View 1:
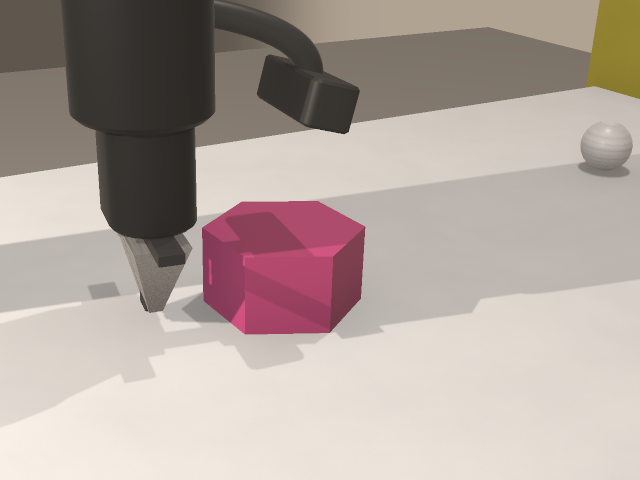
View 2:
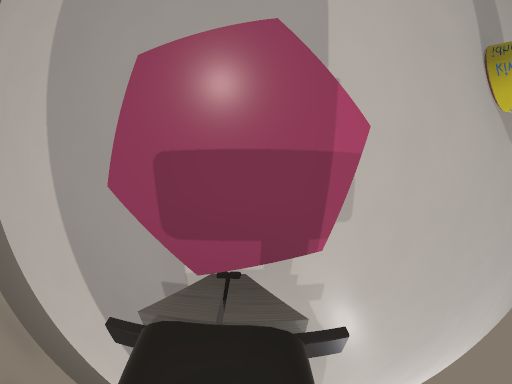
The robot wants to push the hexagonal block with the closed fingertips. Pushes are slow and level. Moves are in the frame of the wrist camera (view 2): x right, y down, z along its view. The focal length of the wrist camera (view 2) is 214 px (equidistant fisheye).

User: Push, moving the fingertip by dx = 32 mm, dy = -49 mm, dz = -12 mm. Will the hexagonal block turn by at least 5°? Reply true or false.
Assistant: true

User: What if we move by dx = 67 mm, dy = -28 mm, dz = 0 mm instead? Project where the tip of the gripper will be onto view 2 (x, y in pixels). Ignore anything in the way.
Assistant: (348, 227)

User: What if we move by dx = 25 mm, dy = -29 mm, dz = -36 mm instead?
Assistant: (284, 245)
